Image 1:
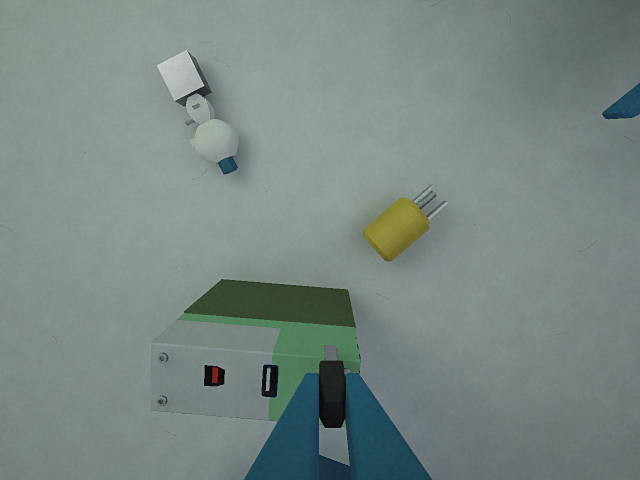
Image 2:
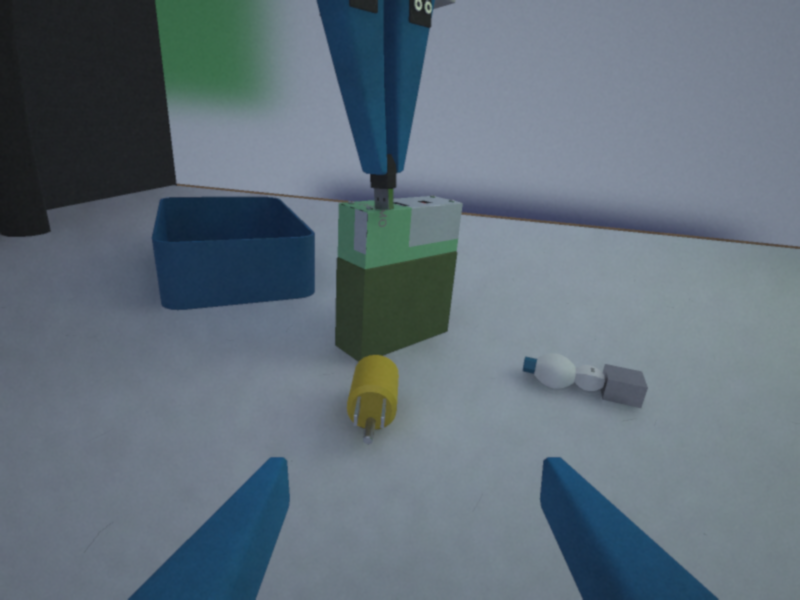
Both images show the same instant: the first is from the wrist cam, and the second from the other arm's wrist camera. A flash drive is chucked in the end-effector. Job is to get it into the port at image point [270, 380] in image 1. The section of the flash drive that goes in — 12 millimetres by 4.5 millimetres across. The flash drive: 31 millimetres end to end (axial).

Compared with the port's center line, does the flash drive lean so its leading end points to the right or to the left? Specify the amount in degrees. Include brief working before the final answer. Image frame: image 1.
Leading end at [330, 358]
30 mm back along its center line: [333, 413]
If it were straight, that would be at [331, 404]
The difference has a component of 3.5 px to the right
At about 3.25 px/mm, that's 3.5 / 3.25 = 1.1 mm
Its rear end leans asin(1.1 / 30) = 2° that way, so its leading end points to the left
Final answer: 2 deg left
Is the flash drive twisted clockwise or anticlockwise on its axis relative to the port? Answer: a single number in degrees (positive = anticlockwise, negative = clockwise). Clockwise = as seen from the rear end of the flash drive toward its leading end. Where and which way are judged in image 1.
+4
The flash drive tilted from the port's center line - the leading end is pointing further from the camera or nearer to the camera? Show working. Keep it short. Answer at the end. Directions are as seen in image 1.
If it were straight, the flash drive would be seen about 26° from end-on
It's seen about 32° from end-on
Its rear end leans 32 - 26 = 6° further from the camera, so its leading end points nearer to the camera
Final answer: Nearer
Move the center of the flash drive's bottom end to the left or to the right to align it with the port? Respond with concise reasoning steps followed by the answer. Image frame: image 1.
Leading end at [330, 358], port at [270, 380]
Gap along the axis ≈ 0.8 mm
Pushed straight in, it lands at [330, 357]
Its miss has a component of 56.1 px to the right
Scale that way ≈ 2.54 px/mm
Offset = 56.1 / 2.54 = 22.1 mm
Final answer: Left
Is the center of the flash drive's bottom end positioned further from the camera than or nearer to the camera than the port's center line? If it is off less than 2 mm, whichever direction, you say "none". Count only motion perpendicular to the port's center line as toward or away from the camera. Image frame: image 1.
Nearer
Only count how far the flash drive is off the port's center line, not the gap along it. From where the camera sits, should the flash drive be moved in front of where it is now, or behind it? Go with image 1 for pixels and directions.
behind
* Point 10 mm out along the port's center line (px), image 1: [265, 395]
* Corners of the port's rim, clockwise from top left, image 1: [264, 365], [276, 366], [275, 395], [263, 394]
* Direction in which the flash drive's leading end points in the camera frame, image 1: [0.00, -0.24, 0.97]
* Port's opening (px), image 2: [399, 204]
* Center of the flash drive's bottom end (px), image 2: [384, 209]
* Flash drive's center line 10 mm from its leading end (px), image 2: [383, 191]
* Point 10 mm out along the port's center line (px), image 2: [400, 188]
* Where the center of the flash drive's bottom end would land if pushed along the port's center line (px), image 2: [384, 210]
